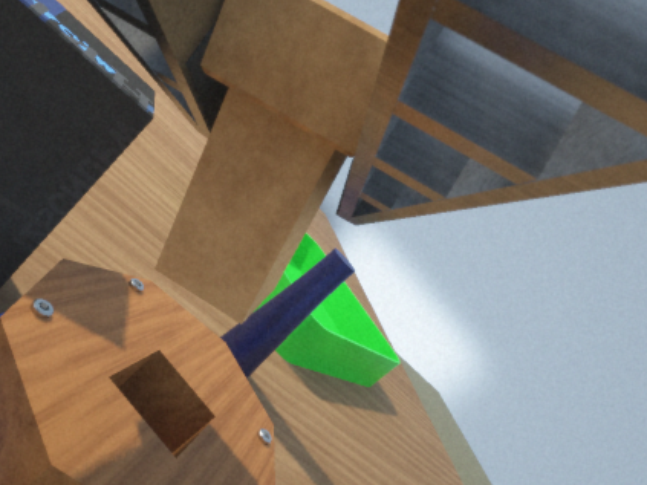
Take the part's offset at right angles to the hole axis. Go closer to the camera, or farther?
Closer.
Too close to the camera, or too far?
Too far.
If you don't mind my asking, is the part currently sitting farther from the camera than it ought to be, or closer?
farther
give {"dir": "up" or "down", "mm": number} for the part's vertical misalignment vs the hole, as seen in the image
{"dir": "up", "mm": 13.3}
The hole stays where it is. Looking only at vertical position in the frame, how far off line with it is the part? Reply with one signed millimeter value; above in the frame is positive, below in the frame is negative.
+13.3 mm
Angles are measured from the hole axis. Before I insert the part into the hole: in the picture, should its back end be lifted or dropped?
Dropped
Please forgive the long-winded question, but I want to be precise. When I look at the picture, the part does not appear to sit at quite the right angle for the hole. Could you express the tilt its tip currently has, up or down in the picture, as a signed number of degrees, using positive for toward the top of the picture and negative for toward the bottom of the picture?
-18°
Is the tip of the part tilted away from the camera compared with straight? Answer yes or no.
yes
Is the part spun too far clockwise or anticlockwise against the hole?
anticlockwise
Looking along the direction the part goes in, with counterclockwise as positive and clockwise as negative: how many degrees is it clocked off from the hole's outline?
4°
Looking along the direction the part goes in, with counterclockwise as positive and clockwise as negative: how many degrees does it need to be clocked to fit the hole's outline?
-4°
